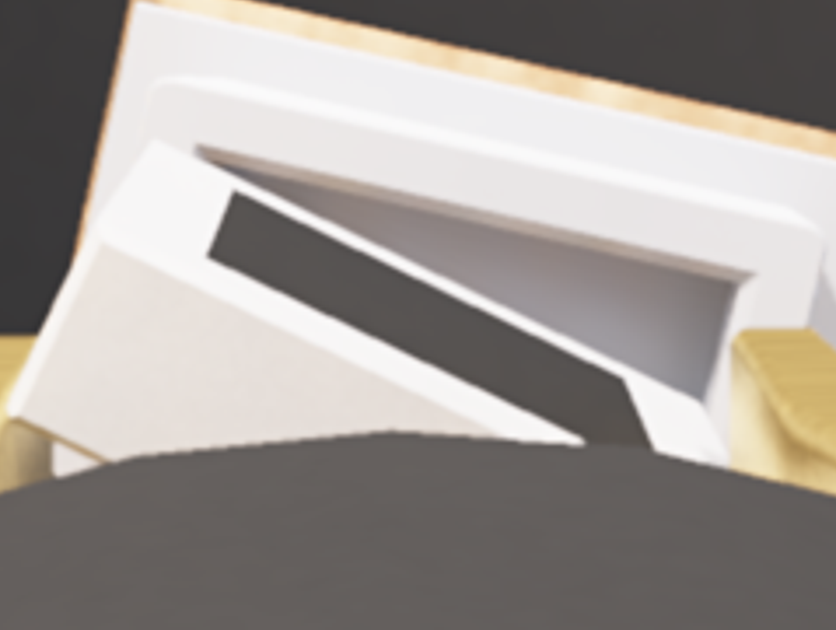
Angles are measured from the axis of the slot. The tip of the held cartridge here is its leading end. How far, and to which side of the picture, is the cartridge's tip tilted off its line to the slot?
5° to the left

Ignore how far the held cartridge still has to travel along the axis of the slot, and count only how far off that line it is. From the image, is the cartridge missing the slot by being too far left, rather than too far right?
Yes

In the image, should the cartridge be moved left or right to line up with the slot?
Right

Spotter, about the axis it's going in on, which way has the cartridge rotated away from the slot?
Clockwise

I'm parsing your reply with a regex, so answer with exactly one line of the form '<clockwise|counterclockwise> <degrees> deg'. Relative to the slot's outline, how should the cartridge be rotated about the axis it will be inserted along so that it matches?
counterclockwise 14 deg

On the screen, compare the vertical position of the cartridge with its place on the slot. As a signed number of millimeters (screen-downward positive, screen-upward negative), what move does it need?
-1.4 mm

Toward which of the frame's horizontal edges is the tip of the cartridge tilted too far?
Toward the top edge

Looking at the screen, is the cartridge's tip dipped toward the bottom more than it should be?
No

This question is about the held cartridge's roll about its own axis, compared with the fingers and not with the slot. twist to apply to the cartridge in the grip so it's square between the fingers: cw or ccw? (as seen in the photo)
ccw
